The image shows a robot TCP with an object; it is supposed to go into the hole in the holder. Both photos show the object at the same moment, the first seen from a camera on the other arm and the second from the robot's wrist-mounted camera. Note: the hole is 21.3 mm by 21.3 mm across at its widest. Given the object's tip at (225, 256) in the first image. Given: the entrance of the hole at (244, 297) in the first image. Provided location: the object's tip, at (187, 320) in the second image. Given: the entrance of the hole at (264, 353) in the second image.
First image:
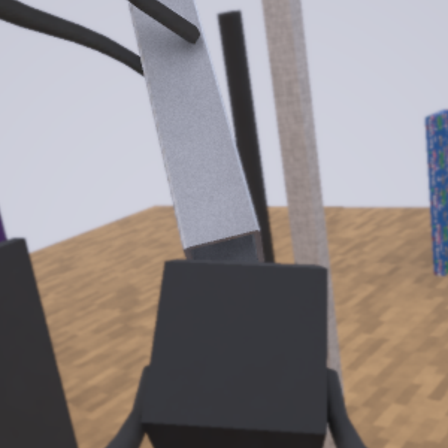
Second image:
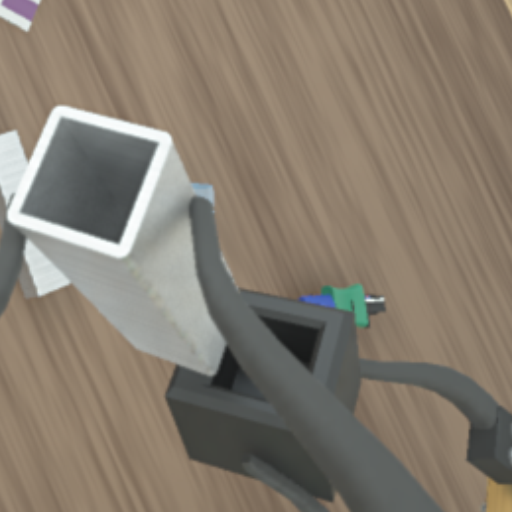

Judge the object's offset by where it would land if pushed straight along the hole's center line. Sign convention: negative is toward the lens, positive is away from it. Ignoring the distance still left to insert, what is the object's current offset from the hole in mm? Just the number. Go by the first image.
14.4
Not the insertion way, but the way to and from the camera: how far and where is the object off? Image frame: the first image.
14.4 mm too far from the camera
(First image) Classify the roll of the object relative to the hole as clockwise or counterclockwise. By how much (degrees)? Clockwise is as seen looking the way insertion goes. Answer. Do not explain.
clockwise, 4°
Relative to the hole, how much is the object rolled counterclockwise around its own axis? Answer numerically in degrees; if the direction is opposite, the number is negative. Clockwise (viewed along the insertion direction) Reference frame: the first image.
-4
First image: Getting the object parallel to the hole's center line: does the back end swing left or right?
right
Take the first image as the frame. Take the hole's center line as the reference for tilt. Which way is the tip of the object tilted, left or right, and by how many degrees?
Right, 17 degrees
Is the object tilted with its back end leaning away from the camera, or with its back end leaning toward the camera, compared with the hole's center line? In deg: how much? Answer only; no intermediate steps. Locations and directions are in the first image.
toward, 4°
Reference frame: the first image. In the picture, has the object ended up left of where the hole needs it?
Yes
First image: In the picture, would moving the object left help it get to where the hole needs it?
No
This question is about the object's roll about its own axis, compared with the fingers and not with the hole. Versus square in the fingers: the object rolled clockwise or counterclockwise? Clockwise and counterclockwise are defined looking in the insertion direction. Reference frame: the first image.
clockwise
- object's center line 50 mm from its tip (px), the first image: (188, 108)
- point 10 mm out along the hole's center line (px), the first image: (247, 260)
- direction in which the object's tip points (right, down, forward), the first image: [0.22, 0.88, -0.41]
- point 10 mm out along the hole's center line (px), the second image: (259, 331)
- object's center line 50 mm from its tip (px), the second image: (141, 253)
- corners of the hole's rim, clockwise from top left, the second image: (234, 307), (319, 325), (297, 404), (209, 381)
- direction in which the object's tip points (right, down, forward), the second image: [0.27, 0.45, 0.85]
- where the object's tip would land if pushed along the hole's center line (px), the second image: (201, 363)
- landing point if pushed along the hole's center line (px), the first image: (219, 323)
